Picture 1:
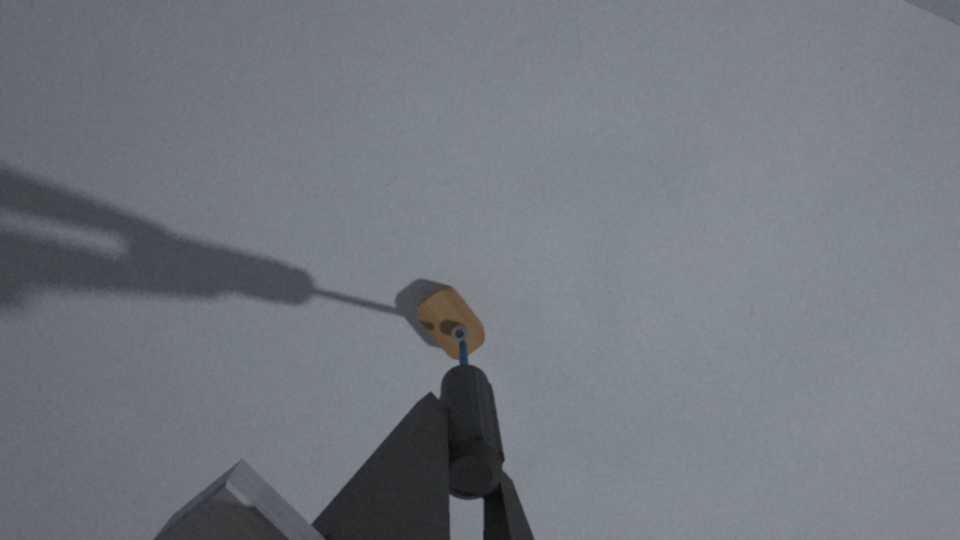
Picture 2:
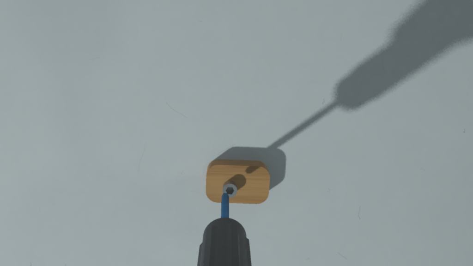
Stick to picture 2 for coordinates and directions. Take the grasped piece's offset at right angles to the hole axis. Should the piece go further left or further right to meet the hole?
right
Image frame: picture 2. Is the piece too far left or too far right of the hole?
left
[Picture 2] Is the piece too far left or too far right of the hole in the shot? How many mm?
Left, 2.5 mm
